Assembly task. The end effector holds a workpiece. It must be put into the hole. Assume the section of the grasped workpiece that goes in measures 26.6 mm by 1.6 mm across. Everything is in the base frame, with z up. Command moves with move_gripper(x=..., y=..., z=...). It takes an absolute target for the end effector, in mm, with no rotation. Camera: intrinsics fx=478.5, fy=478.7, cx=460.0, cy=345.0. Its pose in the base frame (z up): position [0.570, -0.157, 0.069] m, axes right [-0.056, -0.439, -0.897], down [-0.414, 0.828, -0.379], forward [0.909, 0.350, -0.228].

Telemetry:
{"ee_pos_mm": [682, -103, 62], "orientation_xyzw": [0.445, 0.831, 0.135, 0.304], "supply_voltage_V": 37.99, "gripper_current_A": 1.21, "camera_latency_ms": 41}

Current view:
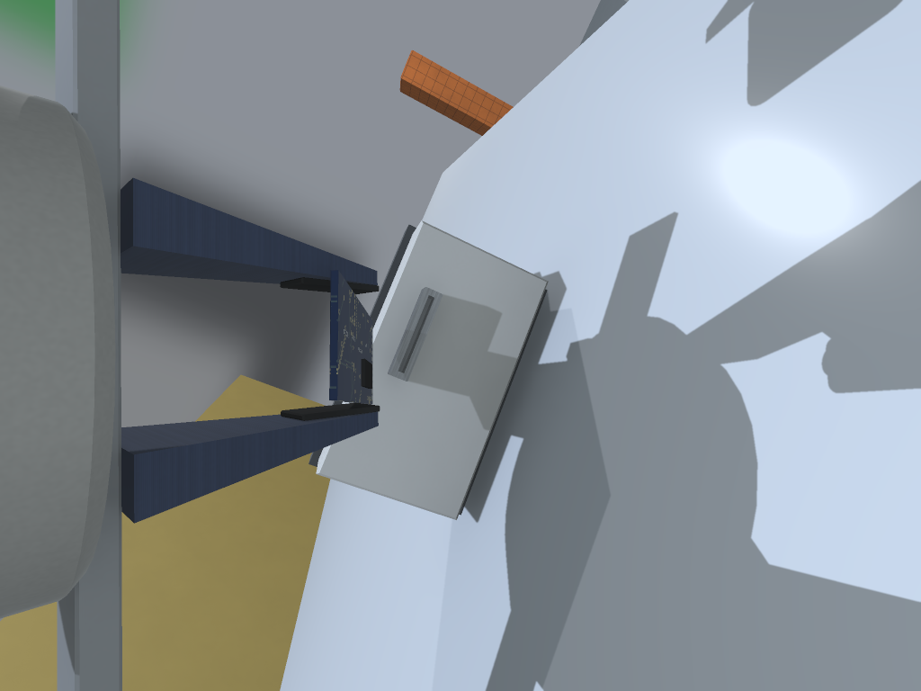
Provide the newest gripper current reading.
1.21 A

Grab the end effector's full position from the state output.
[682, -103, 62]
